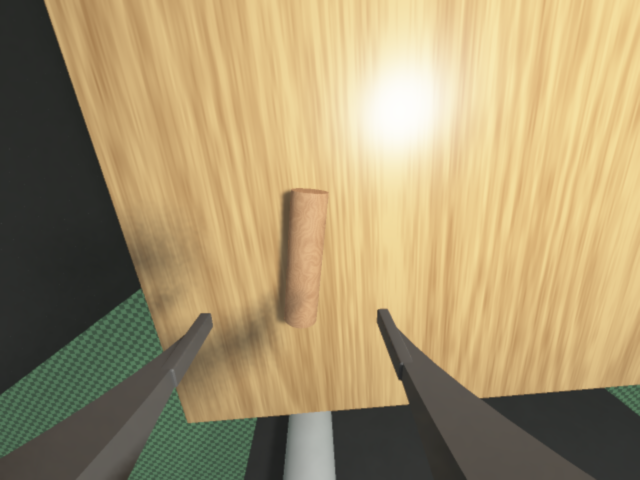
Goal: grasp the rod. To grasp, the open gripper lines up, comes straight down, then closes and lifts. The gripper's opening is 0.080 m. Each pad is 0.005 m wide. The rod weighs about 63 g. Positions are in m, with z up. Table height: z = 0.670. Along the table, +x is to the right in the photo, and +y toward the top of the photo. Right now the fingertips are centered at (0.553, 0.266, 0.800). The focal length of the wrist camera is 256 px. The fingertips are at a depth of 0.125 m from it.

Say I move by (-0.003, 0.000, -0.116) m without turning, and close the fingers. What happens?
It's held firmly, and lifts cleanly.

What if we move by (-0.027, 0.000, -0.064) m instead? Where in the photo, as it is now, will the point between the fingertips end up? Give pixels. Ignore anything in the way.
(263, 265)

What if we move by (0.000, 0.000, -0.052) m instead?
(300, 272)

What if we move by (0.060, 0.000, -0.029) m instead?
(398, 287)

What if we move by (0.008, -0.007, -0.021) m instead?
(311, 306)
